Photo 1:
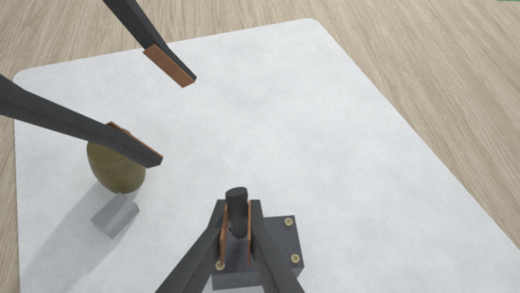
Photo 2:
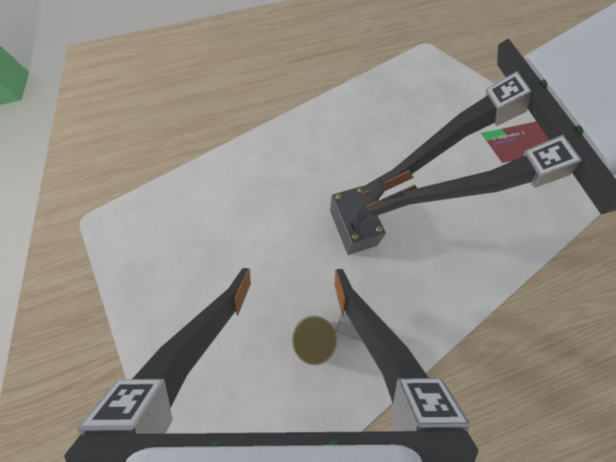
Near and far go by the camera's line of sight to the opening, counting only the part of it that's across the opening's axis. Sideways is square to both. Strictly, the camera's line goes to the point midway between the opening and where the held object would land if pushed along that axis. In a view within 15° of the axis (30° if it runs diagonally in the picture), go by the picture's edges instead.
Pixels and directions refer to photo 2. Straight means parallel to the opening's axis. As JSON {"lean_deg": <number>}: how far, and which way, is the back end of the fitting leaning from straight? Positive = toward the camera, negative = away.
{"lean_deg": 2}
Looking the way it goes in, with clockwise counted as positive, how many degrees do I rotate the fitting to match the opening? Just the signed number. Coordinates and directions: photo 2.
+8
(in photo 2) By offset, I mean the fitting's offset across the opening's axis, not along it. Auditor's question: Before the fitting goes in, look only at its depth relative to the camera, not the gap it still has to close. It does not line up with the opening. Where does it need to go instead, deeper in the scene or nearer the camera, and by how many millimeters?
Nearer the camera, 7.0 mm
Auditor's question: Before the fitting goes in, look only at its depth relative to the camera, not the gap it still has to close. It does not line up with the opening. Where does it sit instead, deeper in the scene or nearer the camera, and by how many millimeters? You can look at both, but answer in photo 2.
Deeper in the scene, 7.0 mm
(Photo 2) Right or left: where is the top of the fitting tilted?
right
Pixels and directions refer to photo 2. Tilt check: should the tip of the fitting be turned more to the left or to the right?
right
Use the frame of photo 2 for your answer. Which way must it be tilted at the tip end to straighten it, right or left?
right
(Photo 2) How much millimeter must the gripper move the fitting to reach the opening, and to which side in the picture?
3.5 mm to the left
